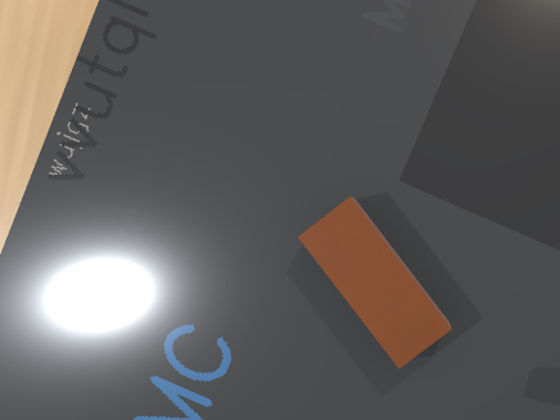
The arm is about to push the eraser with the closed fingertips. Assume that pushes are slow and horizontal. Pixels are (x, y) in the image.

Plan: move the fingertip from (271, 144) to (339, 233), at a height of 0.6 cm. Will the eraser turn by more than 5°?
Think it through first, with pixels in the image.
In the image, it goes mostly down.
The center of mass is at (376, 281).
The push's line passes through the center of mass.
Pushing down, through the center of mass, slides it with almost no turn.
Answer: No.
